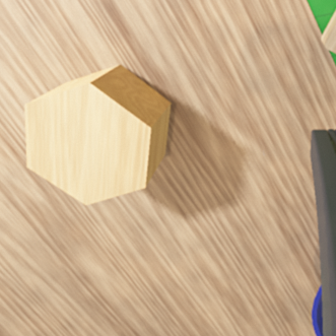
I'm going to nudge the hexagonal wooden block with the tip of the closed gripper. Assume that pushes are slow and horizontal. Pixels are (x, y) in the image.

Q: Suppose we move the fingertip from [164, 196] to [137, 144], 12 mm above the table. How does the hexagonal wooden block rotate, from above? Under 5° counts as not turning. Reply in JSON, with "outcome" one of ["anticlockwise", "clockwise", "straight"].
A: {"outcome": "anticlockwise"}
